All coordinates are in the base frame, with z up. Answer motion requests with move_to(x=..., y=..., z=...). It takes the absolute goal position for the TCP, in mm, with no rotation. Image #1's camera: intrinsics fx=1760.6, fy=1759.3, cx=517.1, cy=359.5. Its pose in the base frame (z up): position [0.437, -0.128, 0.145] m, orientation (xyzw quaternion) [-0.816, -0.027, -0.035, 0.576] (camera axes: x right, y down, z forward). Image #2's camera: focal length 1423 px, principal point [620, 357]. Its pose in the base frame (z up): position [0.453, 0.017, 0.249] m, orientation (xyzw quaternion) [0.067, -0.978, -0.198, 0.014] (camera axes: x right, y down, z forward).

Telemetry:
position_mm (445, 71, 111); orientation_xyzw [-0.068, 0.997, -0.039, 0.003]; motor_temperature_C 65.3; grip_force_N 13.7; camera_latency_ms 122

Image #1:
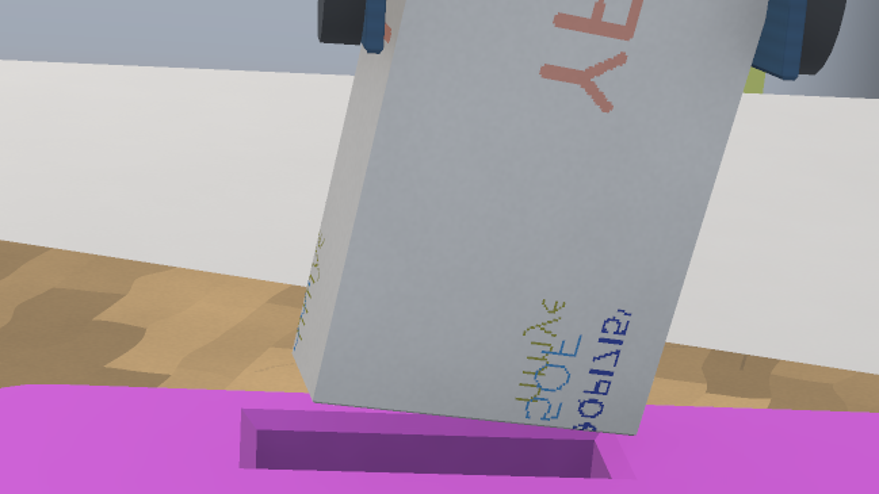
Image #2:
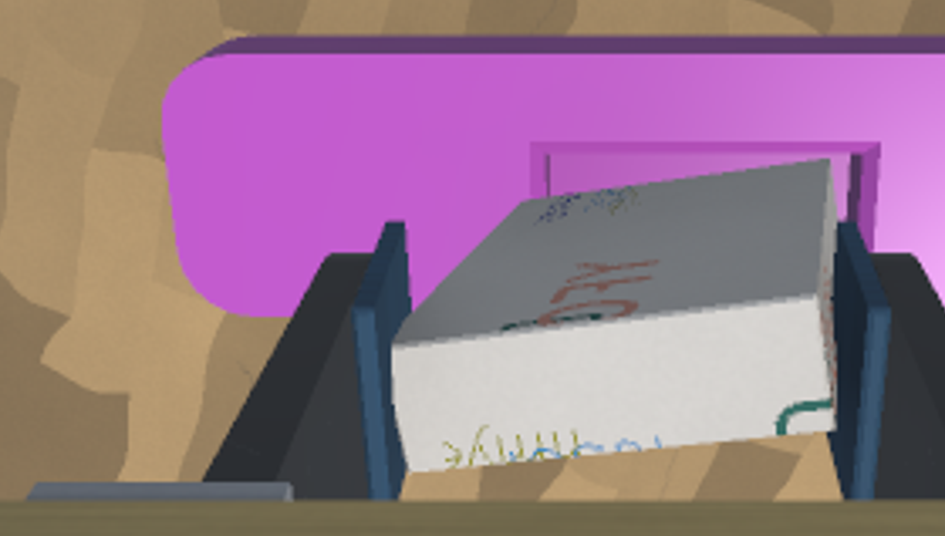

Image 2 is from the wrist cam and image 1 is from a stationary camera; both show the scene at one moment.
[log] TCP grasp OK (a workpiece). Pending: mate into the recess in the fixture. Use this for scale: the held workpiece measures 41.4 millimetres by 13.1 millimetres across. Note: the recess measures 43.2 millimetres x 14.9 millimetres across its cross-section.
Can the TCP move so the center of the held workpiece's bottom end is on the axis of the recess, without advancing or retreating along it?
move_to(x=442, y=70, z=111)
